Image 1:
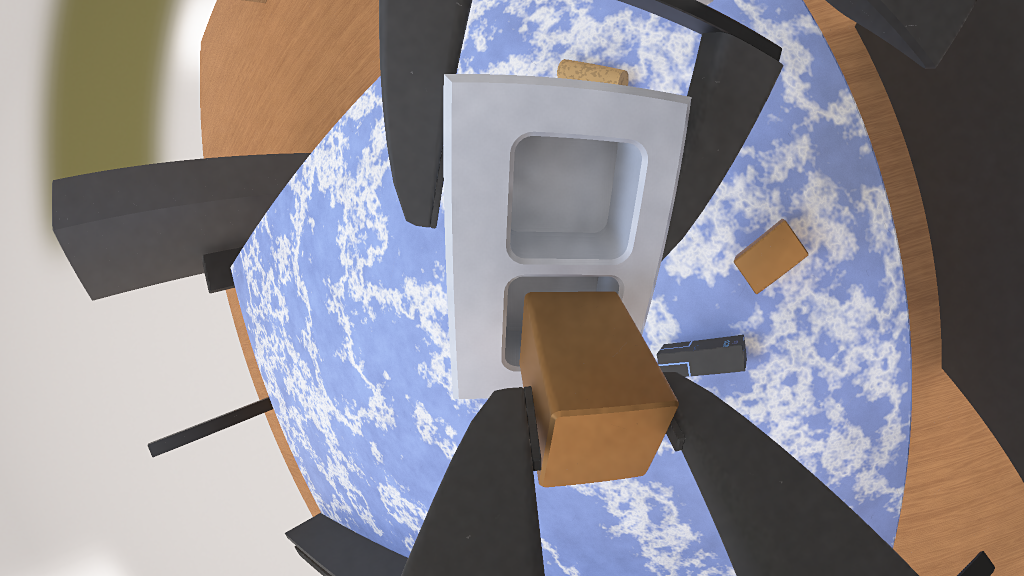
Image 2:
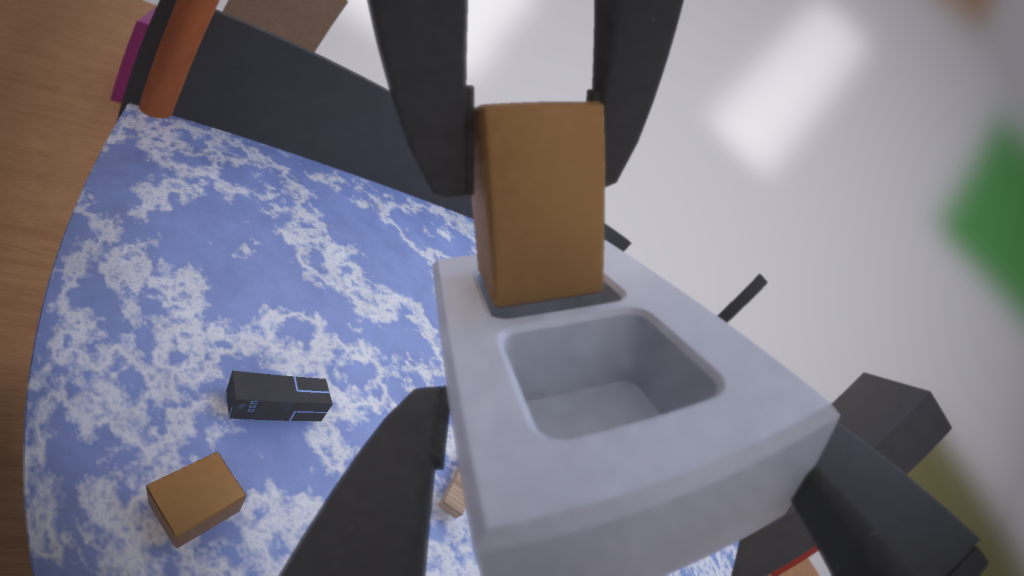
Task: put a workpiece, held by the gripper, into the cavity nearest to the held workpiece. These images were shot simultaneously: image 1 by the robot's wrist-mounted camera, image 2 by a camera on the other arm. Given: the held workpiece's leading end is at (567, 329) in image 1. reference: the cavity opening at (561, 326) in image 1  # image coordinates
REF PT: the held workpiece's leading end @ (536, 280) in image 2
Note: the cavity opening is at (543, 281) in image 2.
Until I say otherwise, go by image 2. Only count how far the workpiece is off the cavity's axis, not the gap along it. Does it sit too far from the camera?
Yes.
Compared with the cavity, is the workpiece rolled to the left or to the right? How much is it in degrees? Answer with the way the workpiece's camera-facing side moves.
0°
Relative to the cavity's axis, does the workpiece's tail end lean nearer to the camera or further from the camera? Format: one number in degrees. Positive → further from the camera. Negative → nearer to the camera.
0
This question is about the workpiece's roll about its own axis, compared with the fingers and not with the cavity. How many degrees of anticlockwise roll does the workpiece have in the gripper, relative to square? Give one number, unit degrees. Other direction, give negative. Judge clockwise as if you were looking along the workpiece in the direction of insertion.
-6
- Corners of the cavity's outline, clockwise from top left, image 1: (509, 278), (623, 278), (603, 365), (504, 369)
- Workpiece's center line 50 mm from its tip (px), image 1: (607, 451)
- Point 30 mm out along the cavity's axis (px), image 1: (581, 390)
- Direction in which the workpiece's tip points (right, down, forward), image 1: [-0.09, -0.51, 0.85]
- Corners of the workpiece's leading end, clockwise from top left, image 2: (480, 270), (565, 259), (601, 292), (497, 308)
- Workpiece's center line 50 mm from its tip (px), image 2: (527, 105)
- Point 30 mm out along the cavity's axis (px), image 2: (540, 179)
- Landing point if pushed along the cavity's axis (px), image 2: (536, 281)
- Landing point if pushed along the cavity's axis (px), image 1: (566, 329)
